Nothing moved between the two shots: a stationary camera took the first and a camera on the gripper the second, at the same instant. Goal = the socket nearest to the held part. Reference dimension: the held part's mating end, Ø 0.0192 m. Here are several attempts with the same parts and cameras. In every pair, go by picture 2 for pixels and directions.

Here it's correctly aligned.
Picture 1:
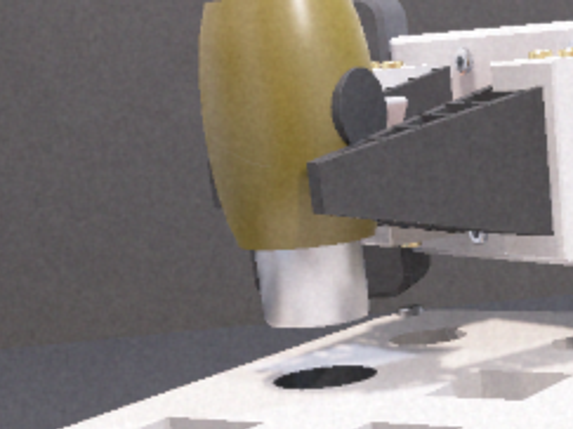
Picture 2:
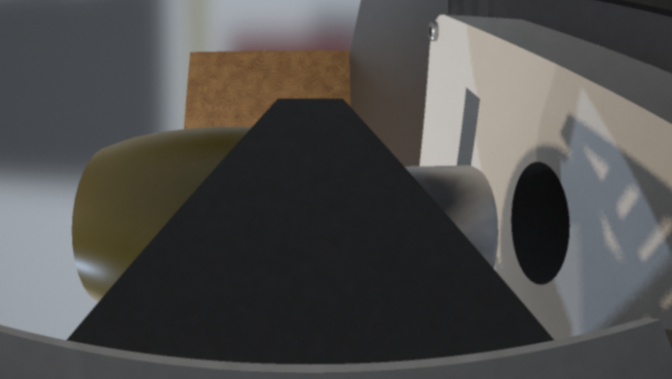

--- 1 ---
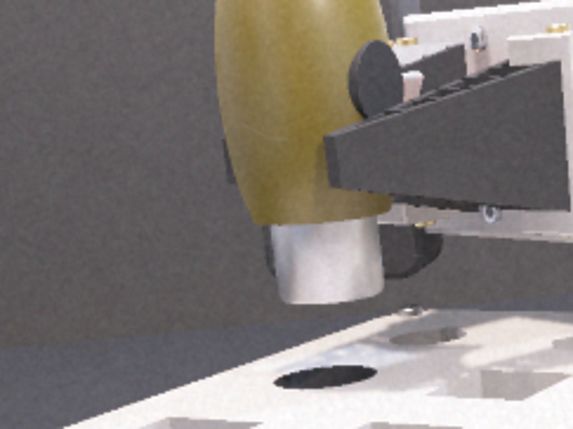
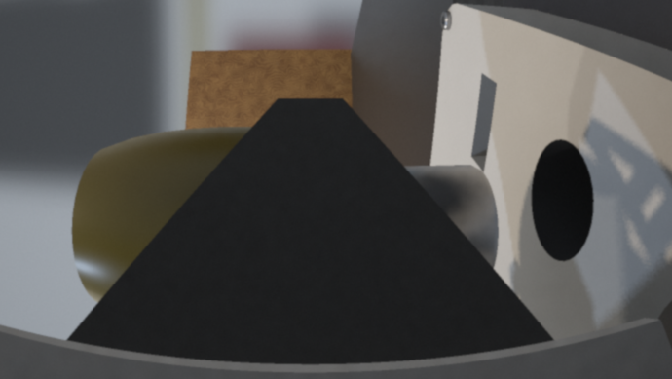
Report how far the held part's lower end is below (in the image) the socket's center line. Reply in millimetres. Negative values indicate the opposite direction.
+3

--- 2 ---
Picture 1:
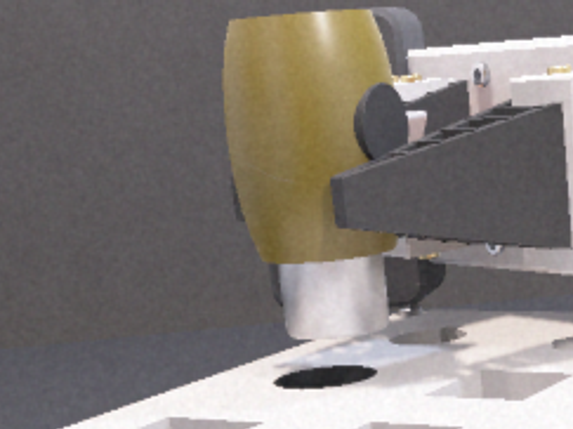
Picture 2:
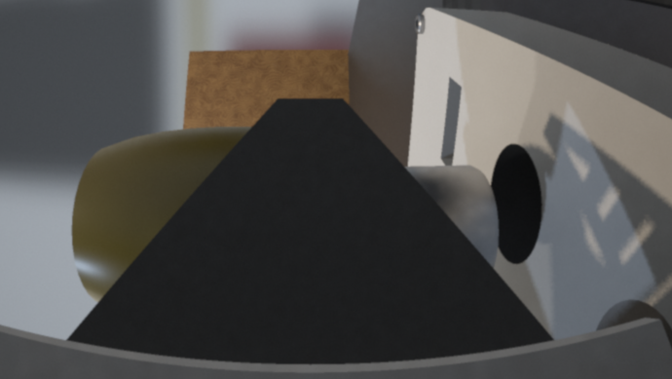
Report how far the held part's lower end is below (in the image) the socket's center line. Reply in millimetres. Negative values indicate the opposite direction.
+3

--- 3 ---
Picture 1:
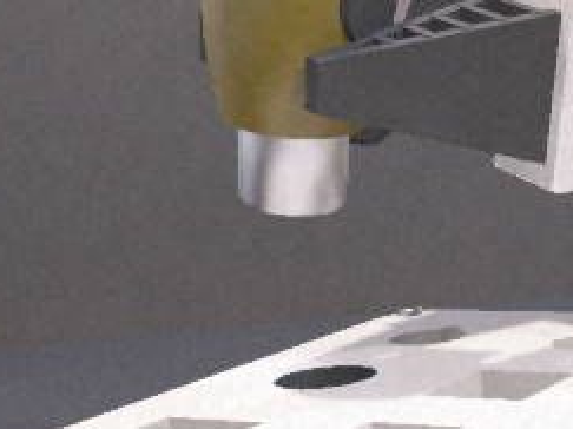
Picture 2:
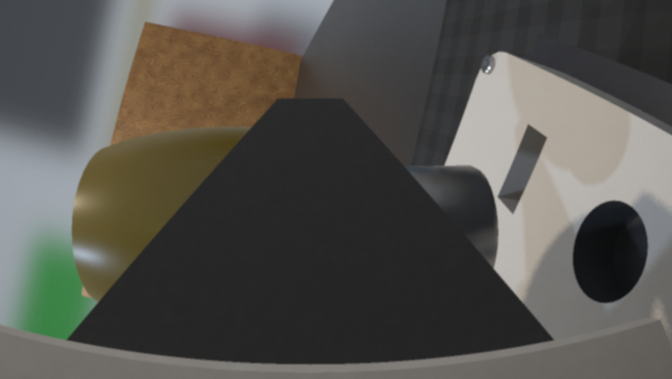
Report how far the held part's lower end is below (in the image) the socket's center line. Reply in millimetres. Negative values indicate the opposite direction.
-2

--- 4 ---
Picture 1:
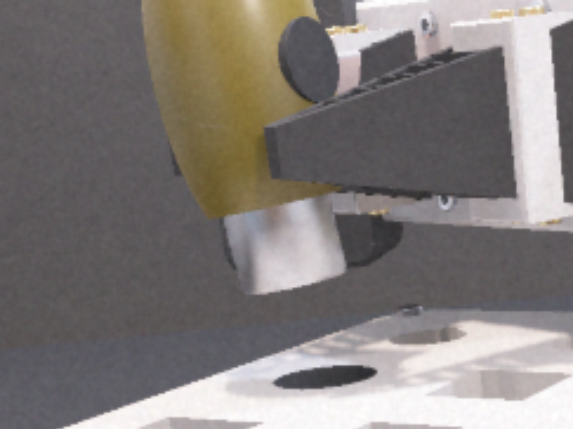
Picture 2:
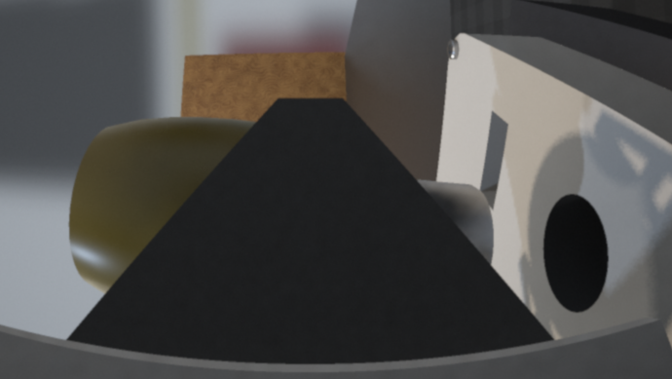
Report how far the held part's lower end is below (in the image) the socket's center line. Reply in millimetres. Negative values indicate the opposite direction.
-3

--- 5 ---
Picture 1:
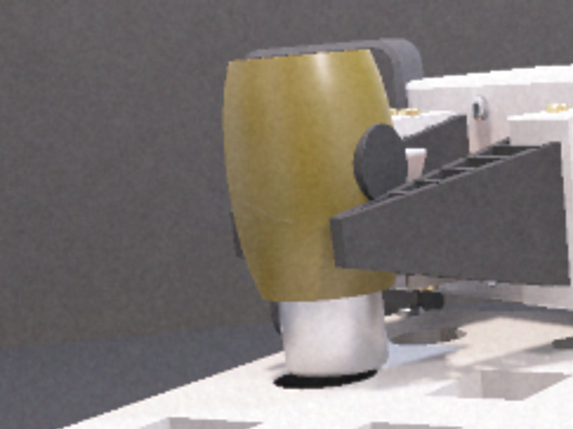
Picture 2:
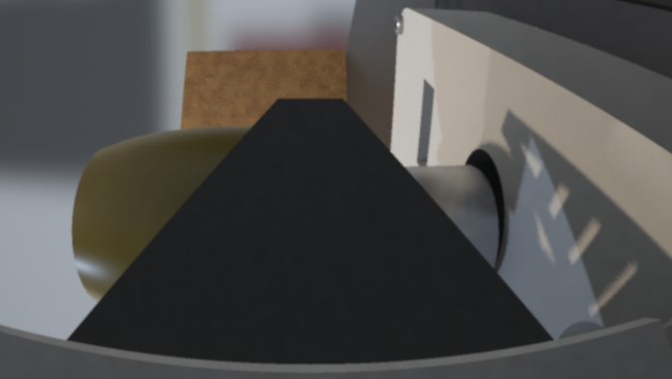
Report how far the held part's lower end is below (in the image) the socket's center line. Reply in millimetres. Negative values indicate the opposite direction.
+3
